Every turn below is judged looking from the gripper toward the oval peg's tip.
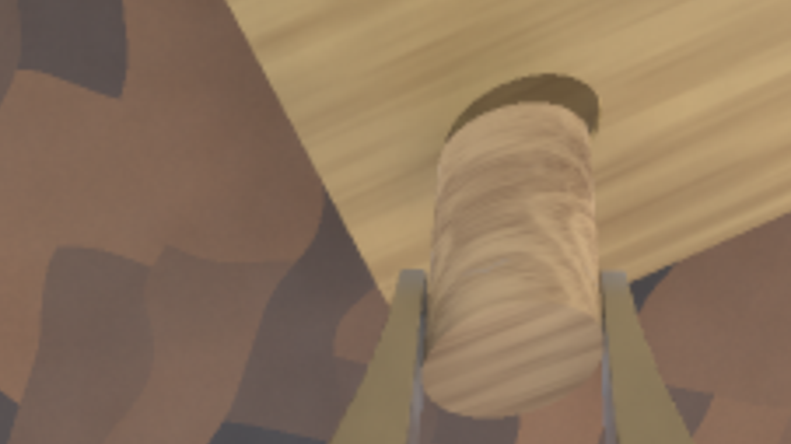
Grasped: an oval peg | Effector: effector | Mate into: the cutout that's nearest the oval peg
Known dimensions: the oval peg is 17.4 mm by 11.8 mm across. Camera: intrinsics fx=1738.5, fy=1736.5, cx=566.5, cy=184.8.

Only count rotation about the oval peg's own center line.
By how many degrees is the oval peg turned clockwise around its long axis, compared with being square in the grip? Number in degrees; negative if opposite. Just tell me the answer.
-23.6
